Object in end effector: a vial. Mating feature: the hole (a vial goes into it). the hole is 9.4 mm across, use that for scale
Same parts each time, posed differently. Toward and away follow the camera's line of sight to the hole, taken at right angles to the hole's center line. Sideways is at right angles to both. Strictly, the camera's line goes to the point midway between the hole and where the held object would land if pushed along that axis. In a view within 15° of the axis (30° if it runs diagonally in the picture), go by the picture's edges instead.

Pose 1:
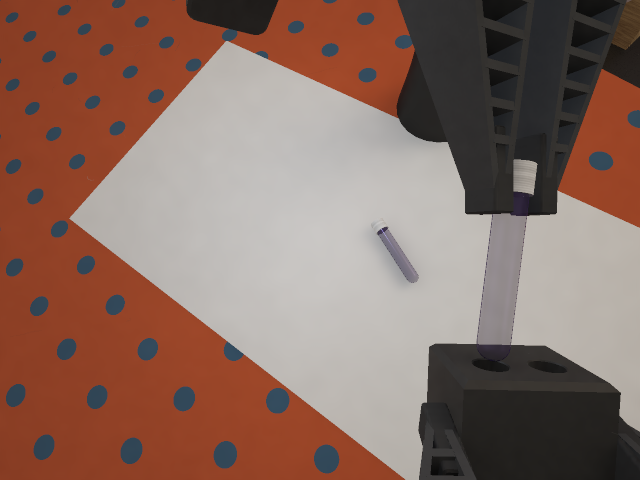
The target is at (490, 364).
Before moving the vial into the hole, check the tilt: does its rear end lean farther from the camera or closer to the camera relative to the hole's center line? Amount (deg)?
5 degrees farther
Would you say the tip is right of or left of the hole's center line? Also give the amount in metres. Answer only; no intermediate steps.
0.0001 m right
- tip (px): (491, 360)
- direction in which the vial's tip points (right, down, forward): [-0.12, 0.99, 0.01]

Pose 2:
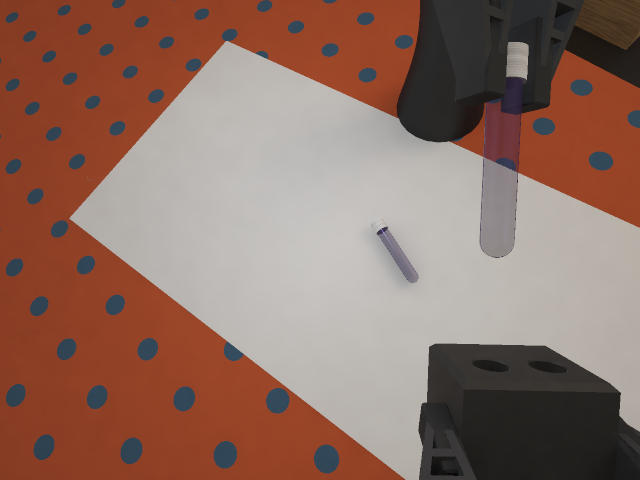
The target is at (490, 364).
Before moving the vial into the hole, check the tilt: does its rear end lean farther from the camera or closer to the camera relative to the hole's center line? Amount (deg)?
0 degrees
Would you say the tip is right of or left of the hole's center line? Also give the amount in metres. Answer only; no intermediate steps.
0.0000 m
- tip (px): (495, 257)
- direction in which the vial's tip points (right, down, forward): [-0.02, 1.00, 0.06]

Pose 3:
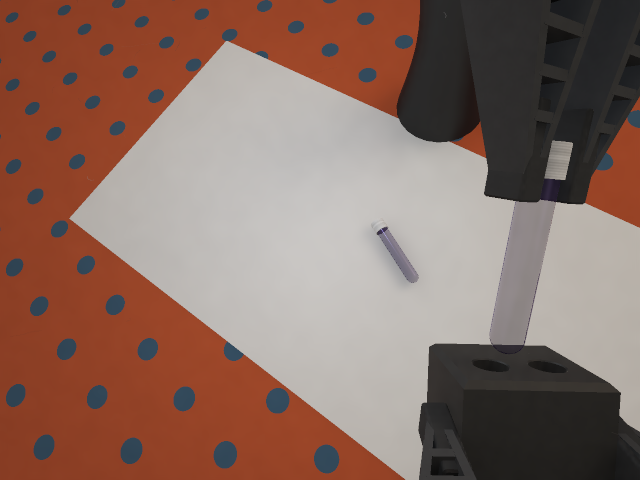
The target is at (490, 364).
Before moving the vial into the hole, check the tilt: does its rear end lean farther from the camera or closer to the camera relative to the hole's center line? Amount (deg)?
6 degrees closer
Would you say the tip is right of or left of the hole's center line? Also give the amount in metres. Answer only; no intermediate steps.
0.0032 m right
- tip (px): (504, 351)
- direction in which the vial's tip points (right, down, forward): [-0.09, 0.97, 0.22]

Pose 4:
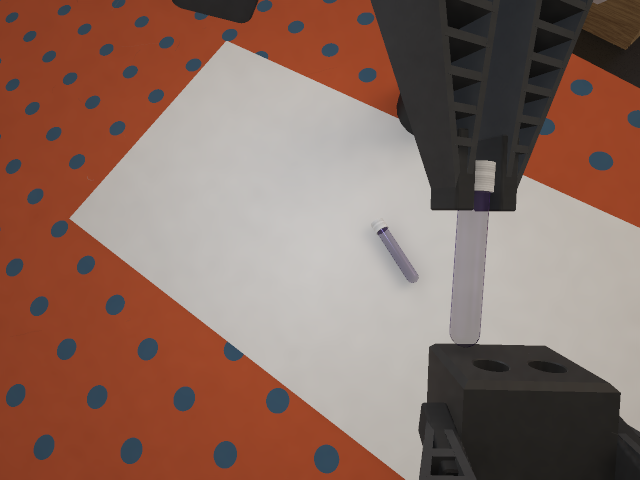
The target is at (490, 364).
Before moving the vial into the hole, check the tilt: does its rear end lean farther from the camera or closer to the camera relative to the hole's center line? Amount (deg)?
2 degrees farther
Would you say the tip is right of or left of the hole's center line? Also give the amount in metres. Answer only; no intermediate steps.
0.0075 m left
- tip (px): (463, 346)
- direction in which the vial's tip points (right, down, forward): [-0.05, 1.00, 0.05]

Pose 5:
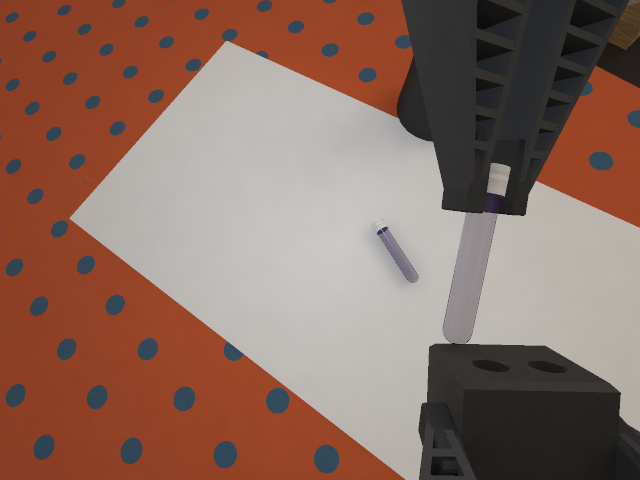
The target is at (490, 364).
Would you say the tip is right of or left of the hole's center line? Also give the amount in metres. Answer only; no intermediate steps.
0.0100 m left
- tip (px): (454, 343)
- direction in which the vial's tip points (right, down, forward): [-0.18, 0.98, 0.07]

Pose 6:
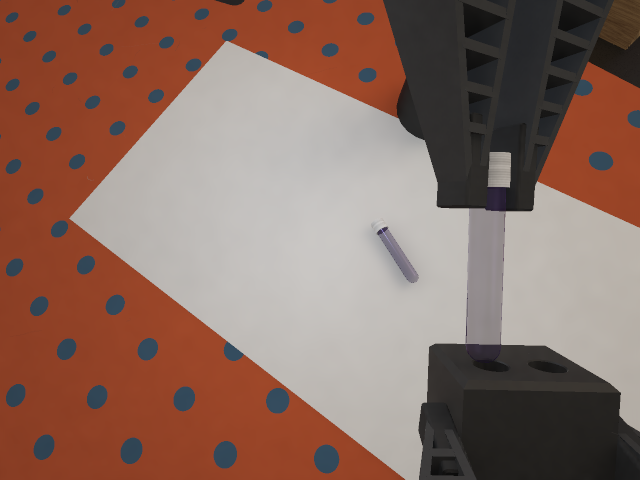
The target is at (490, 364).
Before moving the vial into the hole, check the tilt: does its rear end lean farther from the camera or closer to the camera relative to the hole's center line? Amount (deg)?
1 degree closer
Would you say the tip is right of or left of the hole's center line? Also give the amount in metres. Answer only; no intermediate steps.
0.0021 m left
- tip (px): (482, 361)
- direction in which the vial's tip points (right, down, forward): [0.00, 1.00, 0.08]
